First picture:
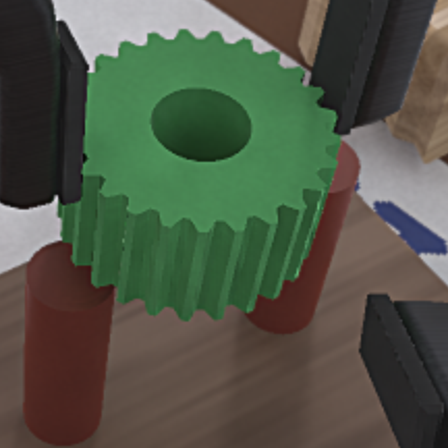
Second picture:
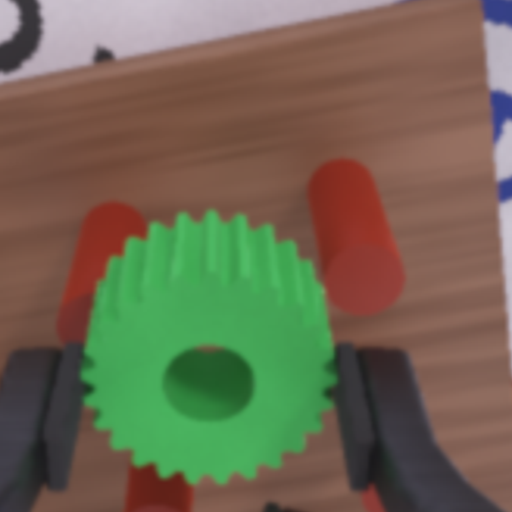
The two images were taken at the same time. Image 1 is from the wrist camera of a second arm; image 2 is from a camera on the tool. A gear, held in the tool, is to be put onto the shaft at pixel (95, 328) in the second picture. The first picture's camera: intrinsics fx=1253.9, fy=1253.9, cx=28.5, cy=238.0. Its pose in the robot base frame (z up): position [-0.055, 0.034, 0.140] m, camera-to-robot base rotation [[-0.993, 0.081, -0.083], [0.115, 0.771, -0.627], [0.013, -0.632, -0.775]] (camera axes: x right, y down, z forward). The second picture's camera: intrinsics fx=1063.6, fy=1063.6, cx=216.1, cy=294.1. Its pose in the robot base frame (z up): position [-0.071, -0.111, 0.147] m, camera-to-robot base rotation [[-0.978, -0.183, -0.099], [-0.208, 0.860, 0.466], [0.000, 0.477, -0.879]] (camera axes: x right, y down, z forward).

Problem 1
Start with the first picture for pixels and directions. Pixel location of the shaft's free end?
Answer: (71, 274)
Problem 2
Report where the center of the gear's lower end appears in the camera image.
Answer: (184, 216)
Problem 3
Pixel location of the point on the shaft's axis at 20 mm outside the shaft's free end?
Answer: (79, 142)
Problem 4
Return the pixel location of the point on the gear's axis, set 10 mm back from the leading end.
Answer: (195, 153)
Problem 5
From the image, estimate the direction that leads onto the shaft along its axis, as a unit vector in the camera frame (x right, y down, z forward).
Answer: [-0.01, 0.63, 0.77]
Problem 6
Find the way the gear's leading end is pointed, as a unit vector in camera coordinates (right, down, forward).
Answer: [-0.02, 0.62, 0.79]
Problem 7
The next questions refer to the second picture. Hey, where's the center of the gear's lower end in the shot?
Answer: (209, 315)
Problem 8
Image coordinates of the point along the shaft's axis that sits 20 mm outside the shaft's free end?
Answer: (76, 424)
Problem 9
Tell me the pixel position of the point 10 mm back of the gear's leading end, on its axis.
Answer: (209, 361)
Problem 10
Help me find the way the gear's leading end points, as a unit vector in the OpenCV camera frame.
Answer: [0.00, -0.50, 0.87]
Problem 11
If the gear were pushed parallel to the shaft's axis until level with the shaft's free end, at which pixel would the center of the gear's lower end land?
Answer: (209, 309)
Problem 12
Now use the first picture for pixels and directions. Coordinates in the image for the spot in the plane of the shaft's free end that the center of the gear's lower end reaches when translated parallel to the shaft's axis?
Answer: (182, 225)
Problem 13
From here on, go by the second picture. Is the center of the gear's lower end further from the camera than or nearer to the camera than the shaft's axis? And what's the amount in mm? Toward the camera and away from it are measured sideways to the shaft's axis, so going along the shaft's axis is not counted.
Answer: Nearer, 4.3 mm
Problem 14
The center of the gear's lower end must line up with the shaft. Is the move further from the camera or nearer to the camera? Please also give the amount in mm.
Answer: Further, 4.3 mm
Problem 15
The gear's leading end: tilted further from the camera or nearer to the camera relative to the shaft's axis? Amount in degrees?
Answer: Nearer, 1.2 degrees
